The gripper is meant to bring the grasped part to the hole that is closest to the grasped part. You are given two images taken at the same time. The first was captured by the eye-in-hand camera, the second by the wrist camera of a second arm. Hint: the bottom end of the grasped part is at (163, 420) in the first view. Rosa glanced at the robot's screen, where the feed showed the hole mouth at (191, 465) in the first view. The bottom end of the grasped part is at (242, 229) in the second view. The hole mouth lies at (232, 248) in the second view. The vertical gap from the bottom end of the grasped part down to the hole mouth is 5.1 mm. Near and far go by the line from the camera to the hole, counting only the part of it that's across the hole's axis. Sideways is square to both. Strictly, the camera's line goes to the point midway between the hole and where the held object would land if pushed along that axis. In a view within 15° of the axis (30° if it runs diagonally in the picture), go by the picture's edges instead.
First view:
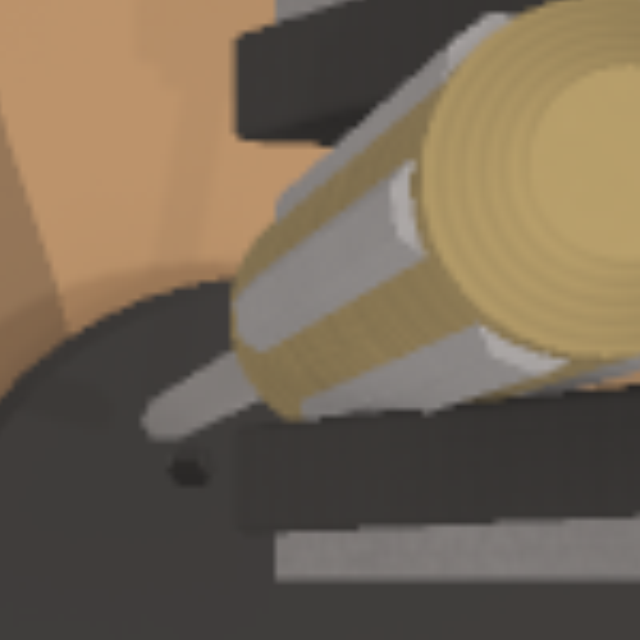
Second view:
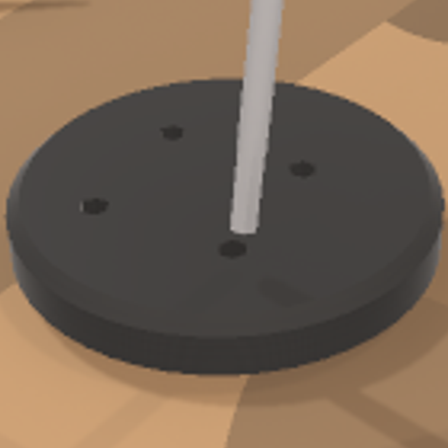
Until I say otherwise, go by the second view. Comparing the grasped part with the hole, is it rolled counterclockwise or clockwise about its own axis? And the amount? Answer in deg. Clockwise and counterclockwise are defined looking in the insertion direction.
Unclear from this view: probably between 20° clockwise and 14° counterclockwise. I'd look again from closer, or from another side.
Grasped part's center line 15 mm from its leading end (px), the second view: (255, 111)
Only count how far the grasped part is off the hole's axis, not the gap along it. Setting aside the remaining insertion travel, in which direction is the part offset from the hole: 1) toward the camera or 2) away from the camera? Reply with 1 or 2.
1
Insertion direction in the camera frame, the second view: [0.00, 0.81, 0.59]
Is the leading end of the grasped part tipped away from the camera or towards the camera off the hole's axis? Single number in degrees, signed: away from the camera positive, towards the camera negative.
-12
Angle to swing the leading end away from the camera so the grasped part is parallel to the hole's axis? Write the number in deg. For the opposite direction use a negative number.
12
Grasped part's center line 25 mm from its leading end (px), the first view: (205, 397)
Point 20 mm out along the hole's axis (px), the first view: (226, 386)
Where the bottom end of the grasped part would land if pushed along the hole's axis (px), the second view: (243, 263)
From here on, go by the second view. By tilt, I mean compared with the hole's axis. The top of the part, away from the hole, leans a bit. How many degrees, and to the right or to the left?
7° to the right
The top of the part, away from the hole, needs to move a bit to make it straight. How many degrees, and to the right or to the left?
7° to the left
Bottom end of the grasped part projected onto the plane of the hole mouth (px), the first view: (156, 439)
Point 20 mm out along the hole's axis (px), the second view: (228, 109)
